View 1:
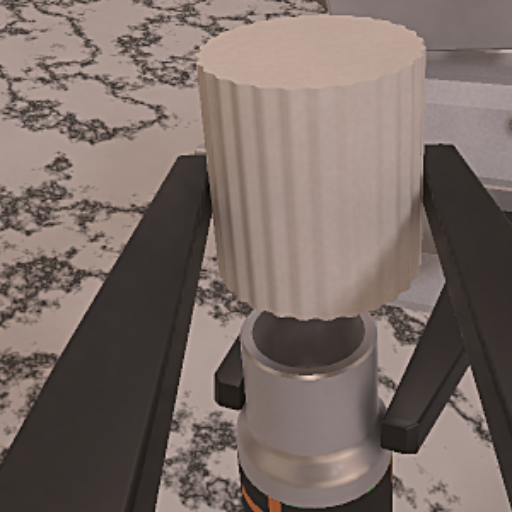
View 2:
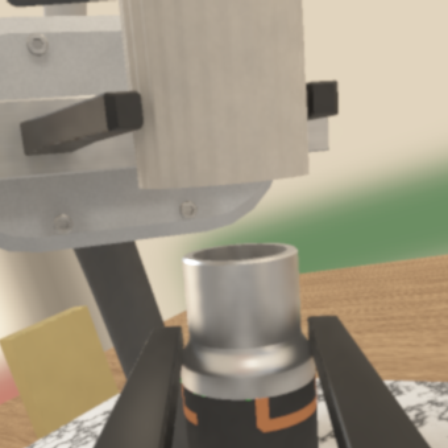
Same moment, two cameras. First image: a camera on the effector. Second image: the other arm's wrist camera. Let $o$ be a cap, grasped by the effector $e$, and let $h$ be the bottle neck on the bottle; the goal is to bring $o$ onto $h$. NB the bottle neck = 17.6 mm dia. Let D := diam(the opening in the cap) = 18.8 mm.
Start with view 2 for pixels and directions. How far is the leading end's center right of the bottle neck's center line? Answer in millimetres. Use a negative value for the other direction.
-1.5

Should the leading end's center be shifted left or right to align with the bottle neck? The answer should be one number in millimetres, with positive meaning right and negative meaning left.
+1.5
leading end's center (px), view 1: [318, 256]
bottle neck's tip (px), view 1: [308, 329]
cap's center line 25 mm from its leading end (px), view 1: [310, 63]
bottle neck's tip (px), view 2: [239, 251]
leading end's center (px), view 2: [223, 180]
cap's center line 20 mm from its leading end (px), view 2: [212, 31]
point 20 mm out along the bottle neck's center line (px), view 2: [229, 113]
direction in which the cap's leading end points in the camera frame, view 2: [0.08, 0.96, 0.26]
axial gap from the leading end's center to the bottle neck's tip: 10.7 mm
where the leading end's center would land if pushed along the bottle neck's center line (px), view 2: [229, 253]
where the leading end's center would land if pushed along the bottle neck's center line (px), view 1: [321, 327]
